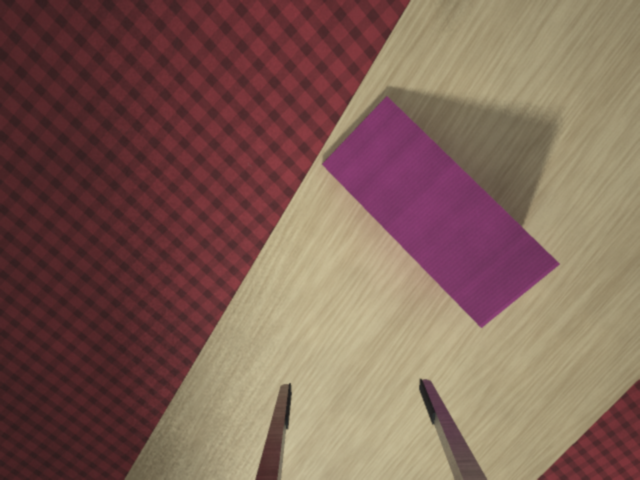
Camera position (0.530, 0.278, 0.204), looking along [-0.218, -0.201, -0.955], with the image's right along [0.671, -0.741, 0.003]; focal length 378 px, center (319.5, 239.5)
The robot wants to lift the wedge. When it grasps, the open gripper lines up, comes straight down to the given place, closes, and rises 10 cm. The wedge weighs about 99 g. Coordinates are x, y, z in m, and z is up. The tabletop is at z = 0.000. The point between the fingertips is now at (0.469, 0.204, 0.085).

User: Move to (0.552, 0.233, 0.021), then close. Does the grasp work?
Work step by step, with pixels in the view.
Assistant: Open fingertips: (368, 155) and (470, 151)
Their height above the table: 0.021 m
Way in: clear.
Between the pads: nothing. They close 0.005 m short of it.
Answer: No

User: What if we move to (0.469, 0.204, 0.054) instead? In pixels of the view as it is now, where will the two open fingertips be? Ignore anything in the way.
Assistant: (296, 342) and (401, 339)

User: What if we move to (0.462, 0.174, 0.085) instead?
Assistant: (337, 440) and (459, 437)

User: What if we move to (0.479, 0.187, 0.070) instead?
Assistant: (340, 373) and (455, 369)

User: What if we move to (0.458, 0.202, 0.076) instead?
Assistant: (279, 394) and (397, 390)
